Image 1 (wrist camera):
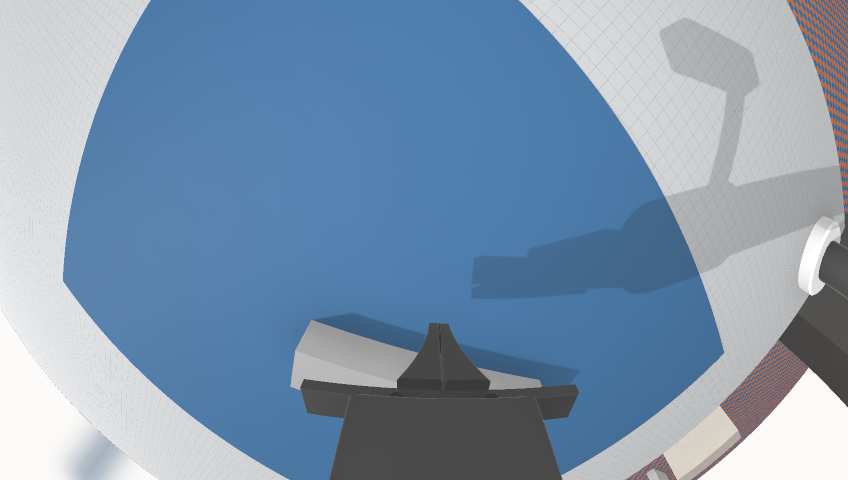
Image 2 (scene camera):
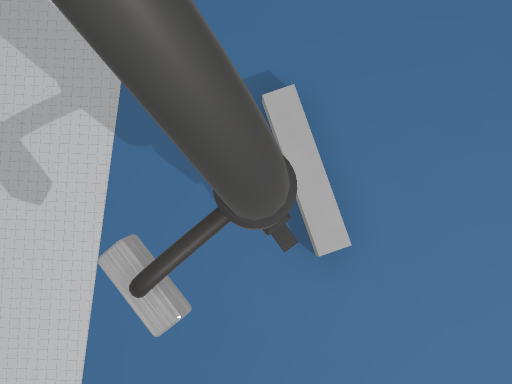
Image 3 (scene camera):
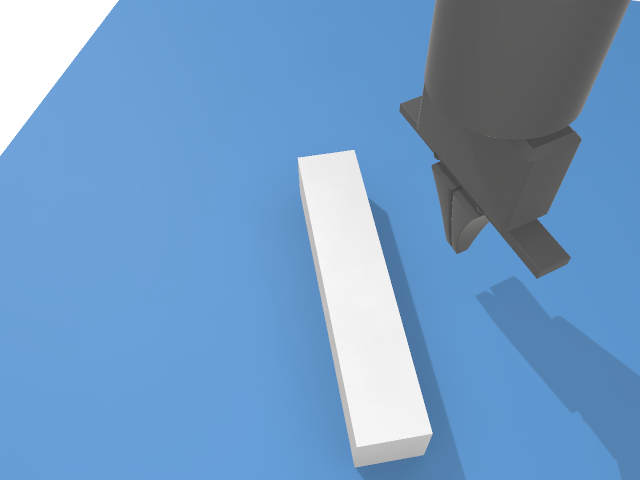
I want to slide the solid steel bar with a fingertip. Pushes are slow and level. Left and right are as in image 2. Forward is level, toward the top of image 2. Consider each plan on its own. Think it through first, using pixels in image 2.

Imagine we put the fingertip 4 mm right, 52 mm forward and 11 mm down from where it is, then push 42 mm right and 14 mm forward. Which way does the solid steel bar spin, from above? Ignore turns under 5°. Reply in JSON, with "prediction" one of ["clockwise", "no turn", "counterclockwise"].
Center of mass: (305, 171)
Path: (259, 148) to (301, 133)
Looking along the push, its line passes 36 mm left of the center of mass.
Pushing on the left turns it clockwise.
Answer: {"prediction": "clockwise"}

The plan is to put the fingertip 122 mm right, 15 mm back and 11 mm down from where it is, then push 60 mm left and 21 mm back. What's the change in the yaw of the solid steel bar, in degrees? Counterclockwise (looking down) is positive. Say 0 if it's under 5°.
Center of mass: (305, 171)
Path: (380, 216) to (318, 238)
Looking along the push, its line passes 66 mm left of the center of mass.
Pushing on the left turns it clockwise.
Answer: -19

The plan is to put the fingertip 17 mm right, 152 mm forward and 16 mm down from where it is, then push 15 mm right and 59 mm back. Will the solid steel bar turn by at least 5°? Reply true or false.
Center of mass: (305, 171)
Path: (271, 49) to (287, 108)
The line of the push goes through the center of mass.
That leaves almost no lever to turn it.
Answer: false
